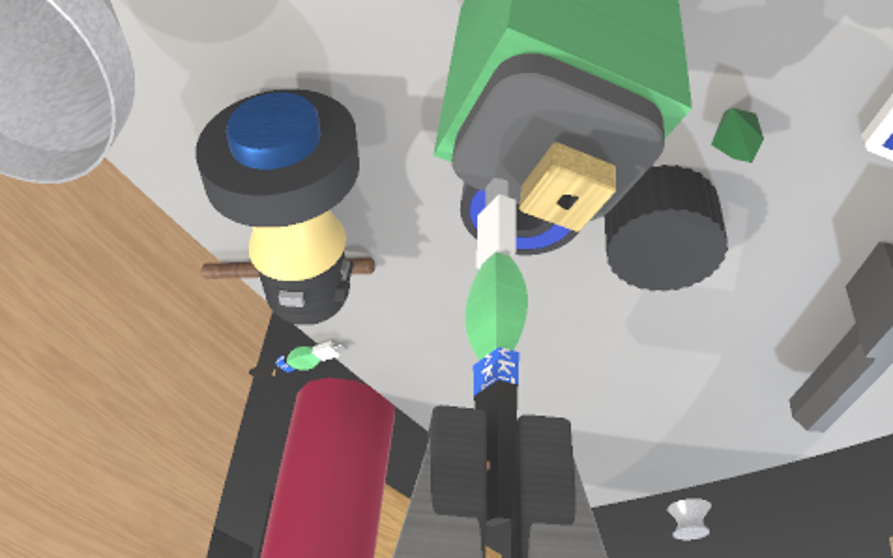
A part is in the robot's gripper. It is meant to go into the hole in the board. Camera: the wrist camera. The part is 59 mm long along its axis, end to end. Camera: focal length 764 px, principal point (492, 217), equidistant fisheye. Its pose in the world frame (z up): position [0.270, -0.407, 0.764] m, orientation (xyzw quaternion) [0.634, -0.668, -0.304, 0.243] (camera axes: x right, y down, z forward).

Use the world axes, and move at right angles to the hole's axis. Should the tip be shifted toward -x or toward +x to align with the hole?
-x
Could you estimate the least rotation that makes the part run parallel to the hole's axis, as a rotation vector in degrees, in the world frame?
[-5, 4, -1]
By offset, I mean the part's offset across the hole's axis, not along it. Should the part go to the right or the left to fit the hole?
It should go to the right.
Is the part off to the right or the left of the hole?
It's off to the left.
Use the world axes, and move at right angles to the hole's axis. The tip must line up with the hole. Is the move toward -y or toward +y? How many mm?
-y, 12 mm
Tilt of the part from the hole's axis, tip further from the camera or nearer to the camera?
Nearer
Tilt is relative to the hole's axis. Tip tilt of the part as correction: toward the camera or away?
As correction, the tip should be tilted 3° away from the camera.
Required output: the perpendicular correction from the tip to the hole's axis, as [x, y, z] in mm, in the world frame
[-13.2, -12.0, -0.6]
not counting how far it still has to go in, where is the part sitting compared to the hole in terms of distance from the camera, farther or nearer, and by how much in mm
nearer, 12 mm
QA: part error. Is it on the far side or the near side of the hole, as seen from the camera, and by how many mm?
Near side, 12 mm
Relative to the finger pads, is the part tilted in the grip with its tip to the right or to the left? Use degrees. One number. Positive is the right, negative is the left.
-3
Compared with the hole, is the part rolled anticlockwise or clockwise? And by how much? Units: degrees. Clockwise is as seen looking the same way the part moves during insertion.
Unclear from this view: probably between 22 degrees clockwise and 9 degrees anticlockwise. A closer look or another angle would help.
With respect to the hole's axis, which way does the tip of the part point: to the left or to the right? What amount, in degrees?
Left, 6 degrees
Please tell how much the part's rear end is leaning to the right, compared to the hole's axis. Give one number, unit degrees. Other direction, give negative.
6
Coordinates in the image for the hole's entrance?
(566, 201)
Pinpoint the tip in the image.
(496, 183)
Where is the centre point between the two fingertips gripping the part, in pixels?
(498, 427)
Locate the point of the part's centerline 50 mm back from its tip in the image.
(495, 460)
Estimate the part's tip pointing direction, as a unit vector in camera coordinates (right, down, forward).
[0.00, -0.81, 0.58]
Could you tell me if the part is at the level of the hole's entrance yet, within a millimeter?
No
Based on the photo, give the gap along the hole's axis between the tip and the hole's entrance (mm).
8 mm
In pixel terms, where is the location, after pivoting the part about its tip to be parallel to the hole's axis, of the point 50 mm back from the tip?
(459, 452)
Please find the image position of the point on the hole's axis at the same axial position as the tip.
(564, 231)
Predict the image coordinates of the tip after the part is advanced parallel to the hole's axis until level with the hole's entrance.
(500, 153)
